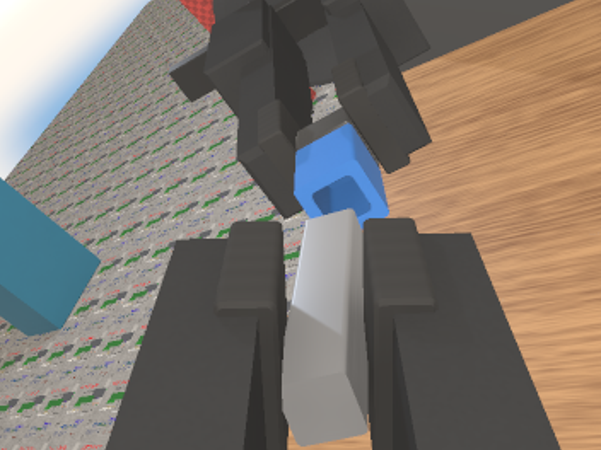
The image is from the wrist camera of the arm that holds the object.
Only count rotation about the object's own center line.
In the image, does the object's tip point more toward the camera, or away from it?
away

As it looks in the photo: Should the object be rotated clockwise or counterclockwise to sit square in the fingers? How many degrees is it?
clockwise, 18 deg
